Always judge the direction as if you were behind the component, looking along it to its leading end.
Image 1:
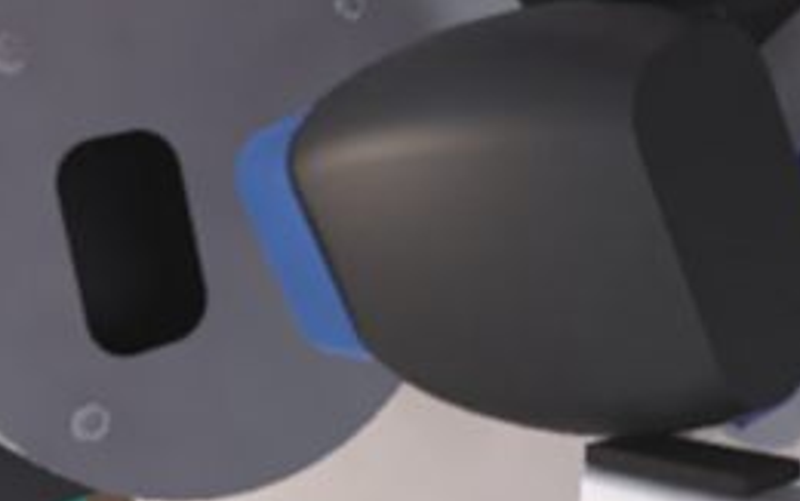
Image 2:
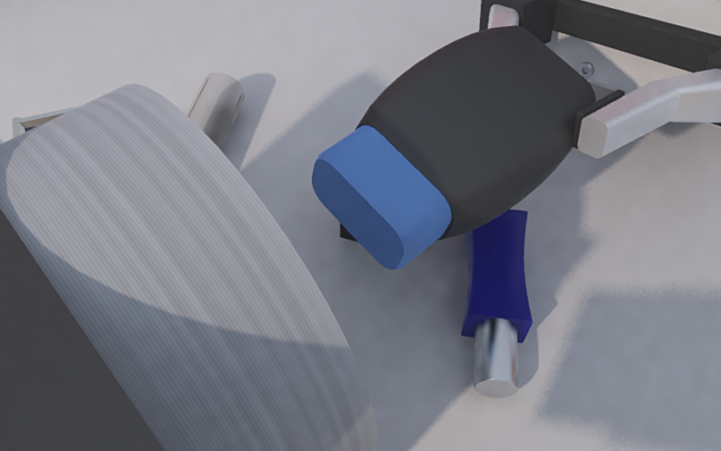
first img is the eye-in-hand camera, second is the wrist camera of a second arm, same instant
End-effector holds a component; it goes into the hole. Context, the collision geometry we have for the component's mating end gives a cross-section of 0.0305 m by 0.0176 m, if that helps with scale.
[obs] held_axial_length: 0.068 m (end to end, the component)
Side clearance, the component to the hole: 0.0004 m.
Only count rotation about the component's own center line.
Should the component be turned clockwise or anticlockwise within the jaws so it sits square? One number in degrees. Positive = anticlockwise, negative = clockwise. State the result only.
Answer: -26
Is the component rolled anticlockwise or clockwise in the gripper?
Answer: anticlockwise
